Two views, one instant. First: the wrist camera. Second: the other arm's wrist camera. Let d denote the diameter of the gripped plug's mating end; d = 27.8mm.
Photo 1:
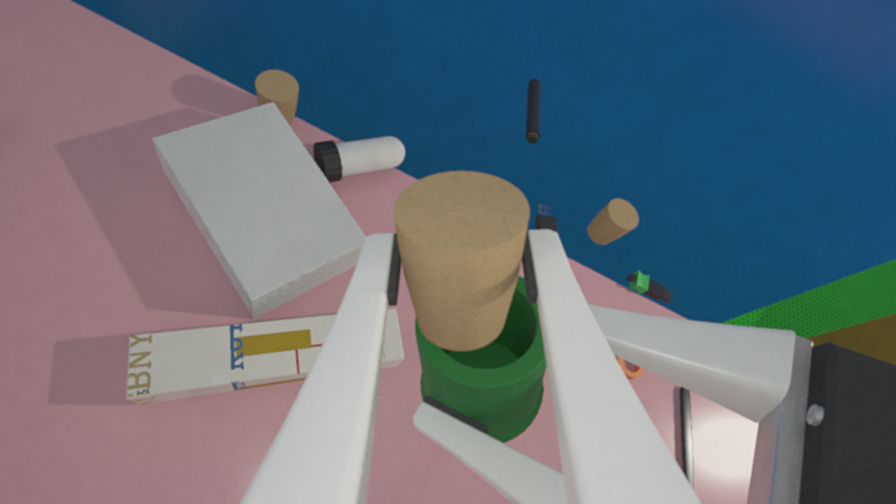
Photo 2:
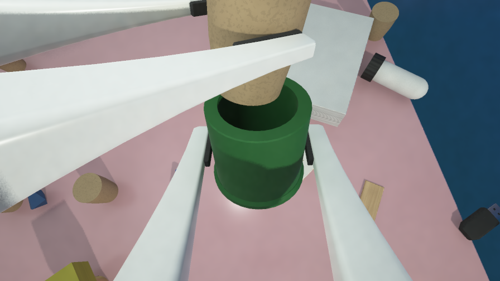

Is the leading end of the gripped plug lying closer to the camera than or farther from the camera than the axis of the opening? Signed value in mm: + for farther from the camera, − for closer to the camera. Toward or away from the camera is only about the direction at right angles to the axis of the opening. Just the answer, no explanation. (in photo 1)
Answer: -0.3
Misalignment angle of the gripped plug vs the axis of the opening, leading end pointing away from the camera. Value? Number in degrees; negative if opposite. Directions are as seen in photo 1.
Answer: -8
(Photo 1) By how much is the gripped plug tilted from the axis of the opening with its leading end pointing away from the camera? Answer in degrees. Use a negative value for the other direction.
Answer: -8
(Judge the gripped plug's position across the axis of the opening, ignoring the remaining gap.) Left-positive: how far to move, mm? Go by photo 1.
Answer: -6.2 mm
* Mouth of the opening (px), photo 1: (484, 320)
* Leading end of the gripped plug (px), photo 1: (461, 315)
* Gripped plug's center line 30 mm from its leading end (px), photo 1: (461, 227)
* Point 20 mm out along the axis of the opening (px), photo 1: (486, 276)
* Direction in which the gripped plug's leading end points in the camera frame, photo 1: [0.02, 0.75, 0.66]
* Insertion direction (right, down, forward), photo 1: [0.04, 0.64, 0.76]
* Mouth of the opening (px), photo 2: (257, 102)
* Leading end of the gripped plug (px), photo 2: (248, 85)
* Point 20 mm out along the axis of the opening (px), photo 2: (256, 49)
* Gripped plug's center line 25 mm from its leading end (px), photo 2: (256, 12)
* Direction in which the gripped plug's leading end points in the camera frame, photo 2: [-0.10, 0.71, 0.70]
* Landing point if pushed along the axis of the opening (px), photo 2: (248, 92)
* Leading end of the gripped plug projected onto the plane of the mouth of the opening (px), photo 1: (461, 321)
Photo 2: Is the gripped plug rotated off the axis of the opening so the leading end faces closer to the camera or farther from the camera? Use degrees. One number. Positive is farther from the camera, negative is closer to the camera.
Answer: -3
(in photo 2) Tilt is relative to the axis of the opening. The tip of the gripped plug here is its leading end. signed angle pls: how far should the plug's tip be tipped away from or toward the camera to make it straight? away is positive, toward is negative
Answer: +3°
